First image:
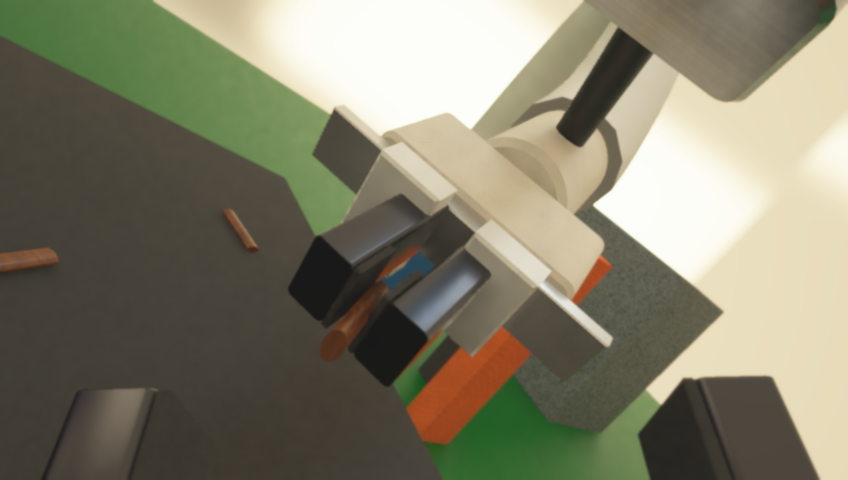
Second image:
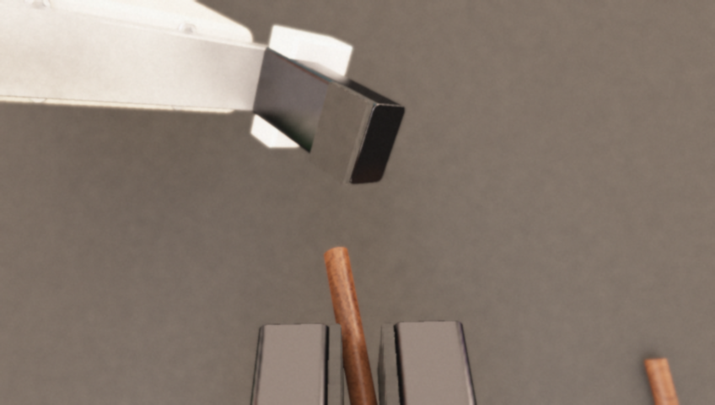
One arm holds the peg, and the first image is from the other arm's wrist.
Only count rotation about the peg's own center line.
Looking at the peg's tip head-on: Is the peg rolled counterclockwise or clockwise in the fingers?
Counterclockwise
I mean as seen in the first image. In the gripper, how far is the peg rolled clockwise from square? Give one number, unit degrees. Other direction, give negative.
-6.5
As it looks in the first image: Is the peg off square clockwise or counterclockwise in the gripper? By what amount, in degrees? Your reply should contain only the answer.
6.5° counterclockwise
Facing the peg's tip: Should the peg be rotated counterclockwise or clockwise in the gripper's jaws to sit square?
Clockwise
